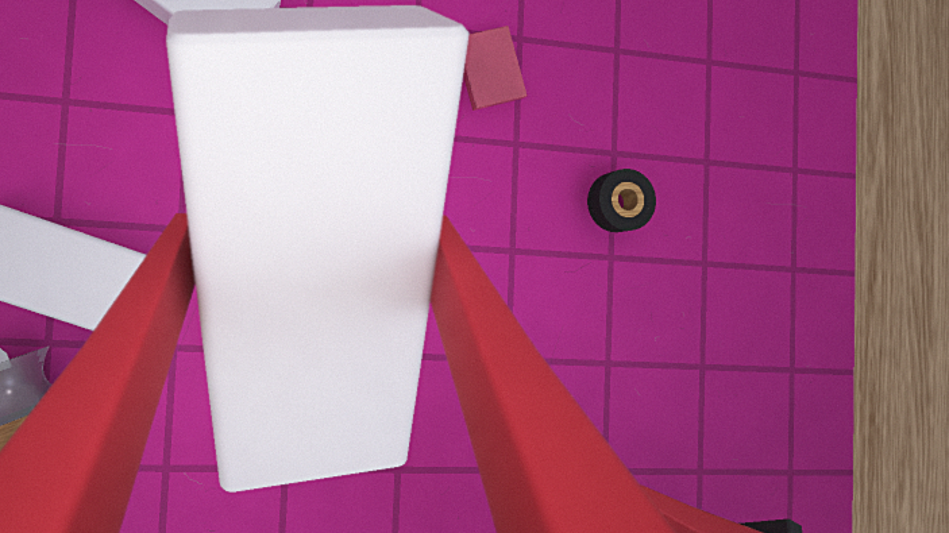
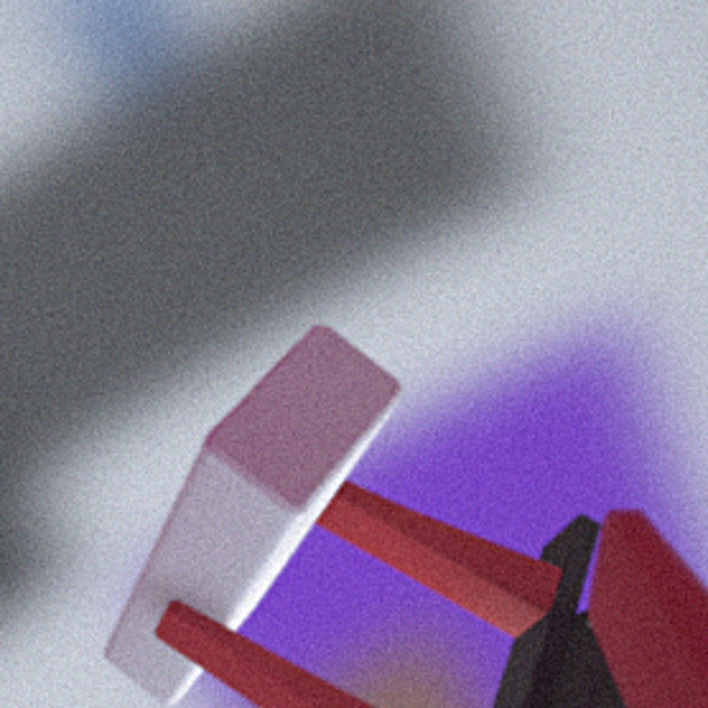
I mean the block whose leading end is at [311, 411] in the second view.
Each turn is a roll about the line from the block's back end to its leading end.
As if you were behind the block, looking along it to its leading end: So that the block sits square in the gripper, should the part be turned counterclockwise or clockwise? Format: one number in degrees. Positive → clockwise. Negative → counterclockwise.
+10.9
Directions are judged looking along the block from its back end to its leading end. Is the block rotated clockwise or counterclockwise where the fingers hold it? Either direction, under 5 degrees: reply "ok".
counterclockwise
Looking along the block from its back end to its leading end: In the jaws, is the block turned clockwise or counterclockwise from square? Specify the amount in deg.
counterclockwise, 10.9 degrees
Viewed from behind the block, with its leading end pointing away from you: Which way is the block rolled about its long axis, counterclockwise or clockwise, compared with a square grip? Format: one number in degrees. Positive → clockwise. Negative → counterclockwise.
-10.9
